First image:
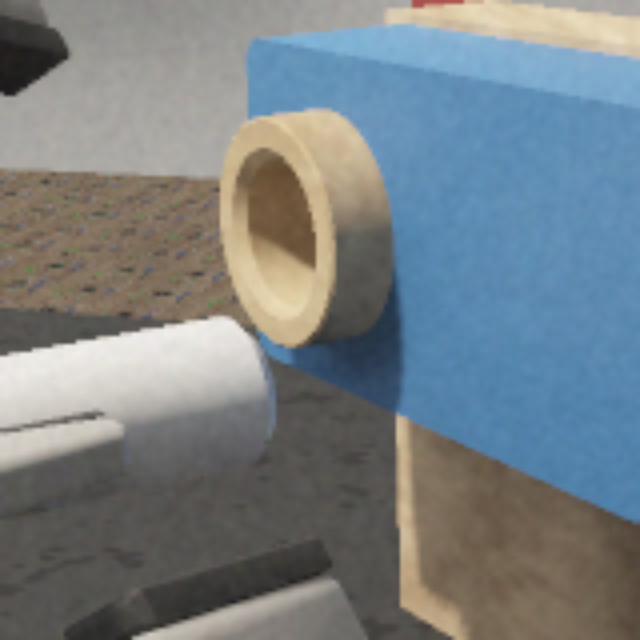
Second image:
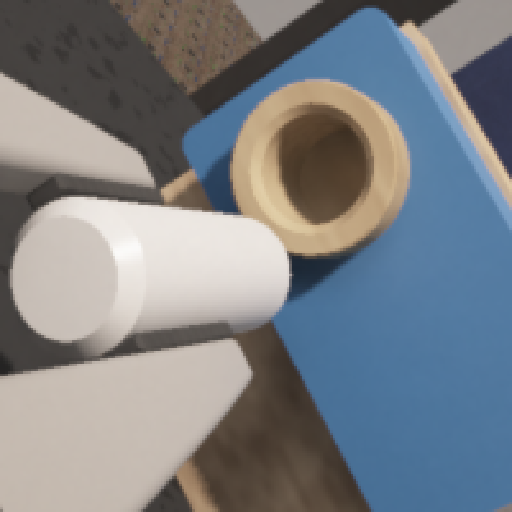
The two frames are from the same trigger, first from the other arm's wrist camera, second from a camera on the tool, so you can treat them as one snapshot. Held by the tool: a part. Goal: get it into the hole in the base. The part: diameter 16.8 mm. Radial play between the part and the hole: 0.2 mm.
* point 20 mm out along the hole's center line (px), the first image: (115, 258)
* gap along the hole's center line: 9.6 mm
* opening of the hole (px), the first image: (272, 233)
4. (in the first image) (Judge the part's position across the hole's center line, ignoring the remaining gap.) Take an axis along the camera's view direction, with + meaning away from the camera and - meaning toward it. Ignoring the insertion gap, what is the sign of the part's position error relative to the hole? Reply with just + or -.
-
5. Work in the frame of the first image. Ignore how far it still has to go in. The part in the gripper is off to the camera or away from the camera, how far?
To the camera, 5.8 mm.
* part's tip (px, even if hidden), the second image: (241, 274)
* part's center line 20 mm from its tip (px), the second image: (178, 275)
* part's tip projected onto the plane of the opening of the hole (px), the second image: (265, 273)
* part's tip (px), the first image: (248, 388)
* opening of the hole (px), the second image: (310, 168)
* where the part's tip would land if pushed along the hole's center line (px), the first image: (322, 373)
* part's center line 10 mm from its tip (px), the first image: (167, 404)
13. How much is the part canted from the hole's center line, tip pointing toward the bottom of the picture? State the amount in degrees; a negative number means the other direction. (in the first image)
0
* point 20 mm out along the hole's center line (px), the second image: (261, 154)
